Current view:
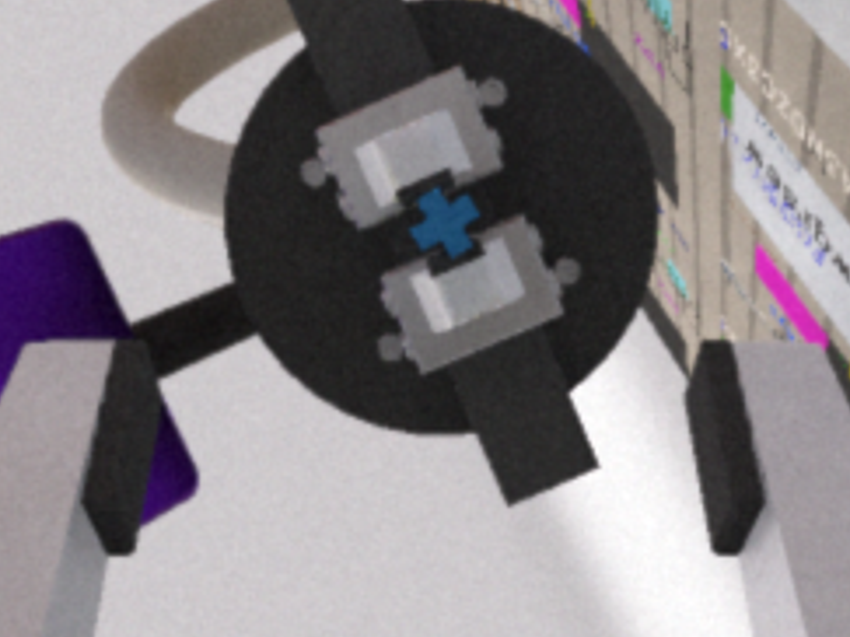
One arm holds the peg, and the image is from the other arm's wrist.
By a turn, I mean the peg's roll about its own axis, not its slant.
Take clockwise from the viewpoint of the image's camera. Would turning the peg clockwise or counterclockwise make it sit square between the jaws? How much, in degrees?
8° clockwise

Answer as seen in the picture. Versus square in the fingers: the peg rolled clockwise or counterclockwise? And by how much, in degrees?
8° counterclockwise
